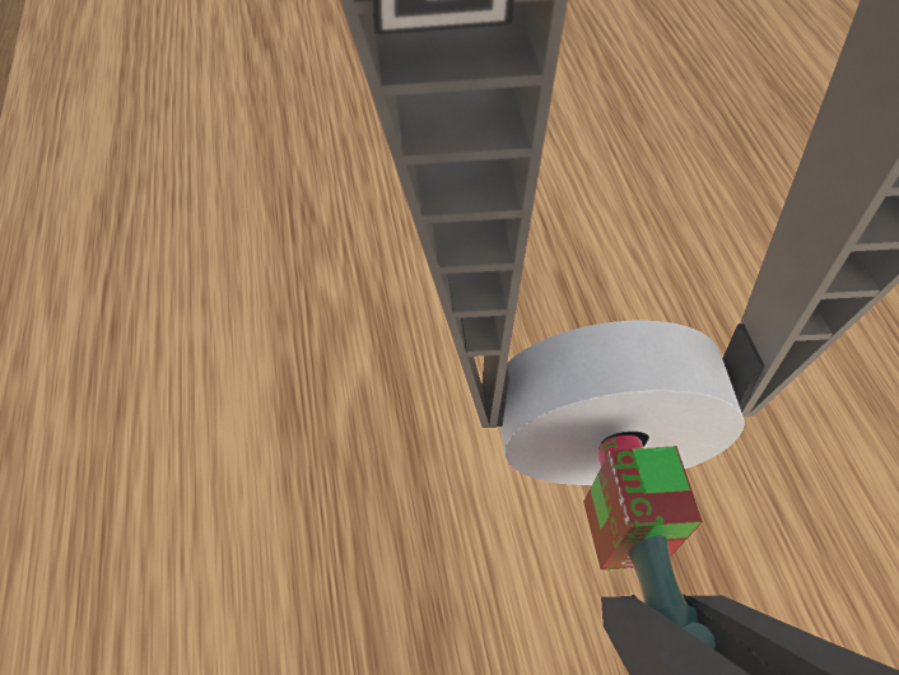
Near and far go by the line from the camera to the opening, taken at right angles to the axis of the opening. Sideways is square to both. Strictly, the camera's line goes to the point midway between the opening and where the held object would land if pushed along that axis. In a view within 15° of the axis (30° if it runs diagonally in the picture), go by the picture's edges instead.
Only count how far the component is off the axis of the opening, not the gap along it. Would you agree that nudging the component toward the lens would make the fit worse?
Yes
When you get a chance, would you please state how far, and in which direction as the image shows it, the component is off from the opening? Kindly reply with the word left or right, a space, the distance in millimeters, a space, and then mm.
left 1.1 mm
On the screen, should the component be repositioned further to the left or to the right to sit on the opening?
It should be repositioned further to the right.
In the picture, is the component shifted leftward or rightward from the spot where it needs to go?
It's shifted leftward.
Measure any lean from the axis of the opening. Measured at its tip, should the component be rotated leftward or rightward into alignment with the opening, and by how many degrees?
Rightward, 2°
